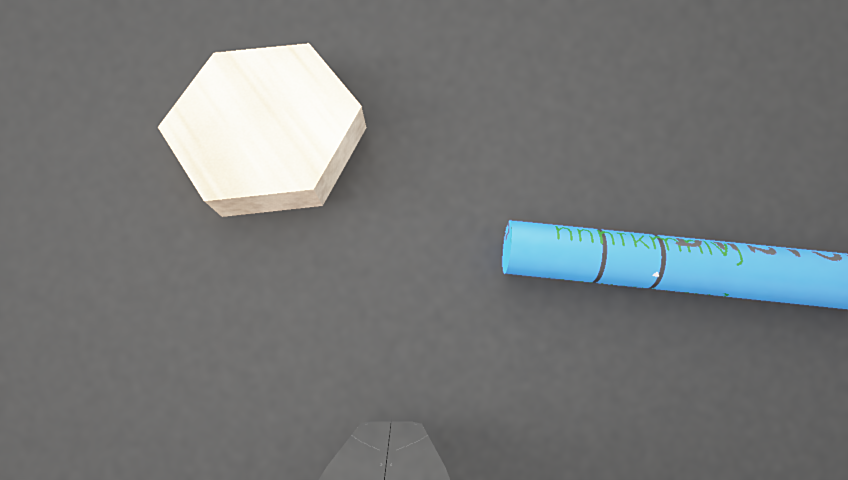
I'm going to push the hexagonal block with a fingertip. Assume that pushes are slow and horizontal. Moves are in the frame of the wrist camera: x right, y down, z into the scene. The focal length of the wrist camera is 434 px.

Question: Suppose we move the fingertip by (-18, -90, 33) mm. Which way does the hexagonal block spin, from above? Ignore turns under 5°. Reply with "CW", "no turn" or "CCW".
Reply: CCW

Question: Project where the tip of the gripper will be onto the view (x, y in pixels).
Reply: (347, 125)

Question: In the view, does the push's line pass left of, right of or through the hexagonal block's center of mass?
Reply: Right of it

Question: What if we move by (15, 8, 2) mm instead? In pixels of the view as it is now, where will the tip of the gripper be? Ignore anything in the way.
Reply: (448, 454)

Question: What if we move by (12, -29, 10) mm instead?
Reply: (437, 315)
